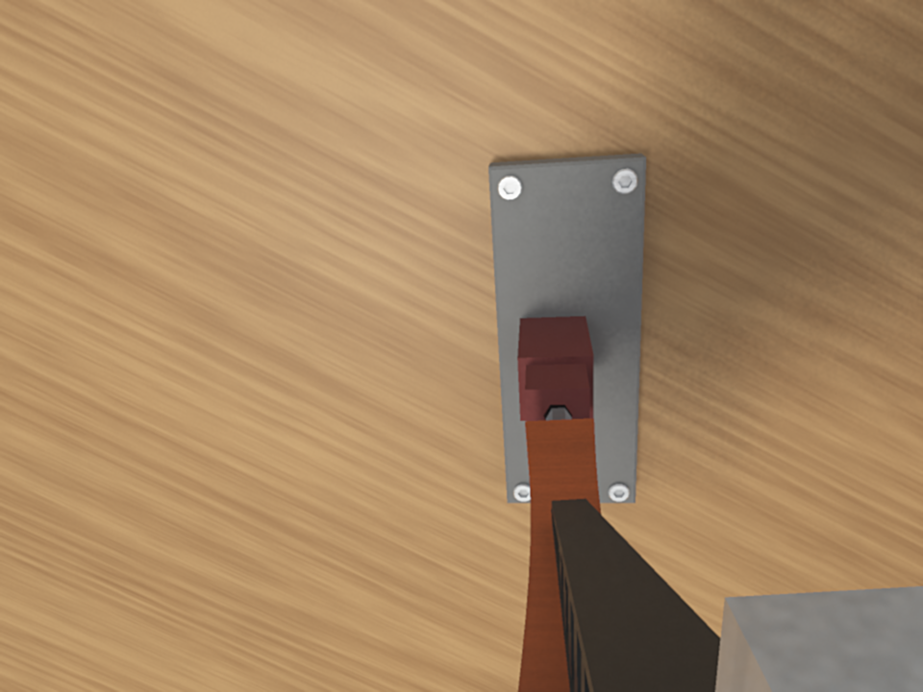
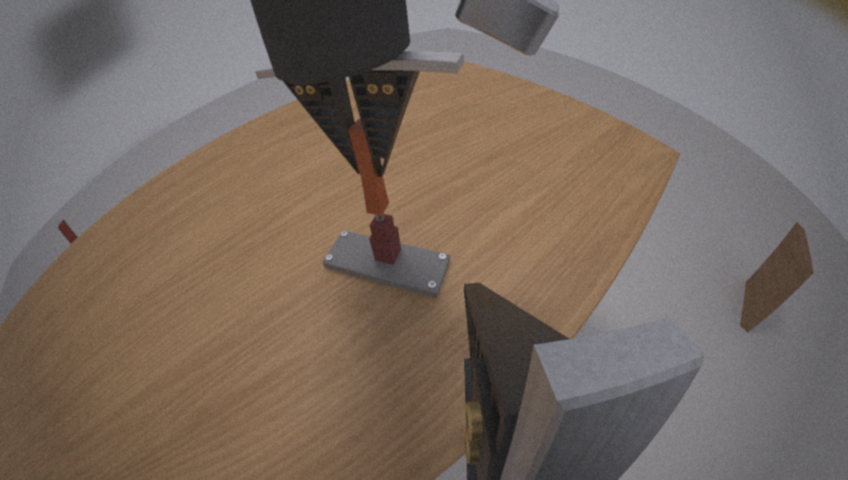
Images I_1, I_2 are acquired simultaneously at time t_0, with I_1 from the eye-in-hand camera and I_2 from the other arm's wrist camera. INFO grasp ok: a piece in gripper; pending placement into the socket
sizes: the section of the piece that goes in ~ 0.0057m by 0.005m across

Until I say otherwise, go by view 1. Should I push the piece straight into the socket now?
Yes. It's lined up and straight, so slide it straight in.
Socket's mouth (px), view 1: [557, 415]
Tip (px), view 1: [558, 417]
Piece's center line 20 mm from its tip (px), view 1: [561, 464]
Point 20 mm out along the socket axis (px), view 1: [560, 462]
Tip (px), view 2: [380, 220]
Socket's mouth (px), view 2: [381, 220]
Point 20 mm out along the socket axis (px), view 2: [377, 200]
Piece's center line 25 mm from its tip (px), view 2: [375, 195]
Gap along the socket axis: 0.1 mm
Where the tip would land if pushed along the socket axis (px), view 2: [380, 220]
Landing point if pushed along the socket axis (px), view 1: [558, 416]
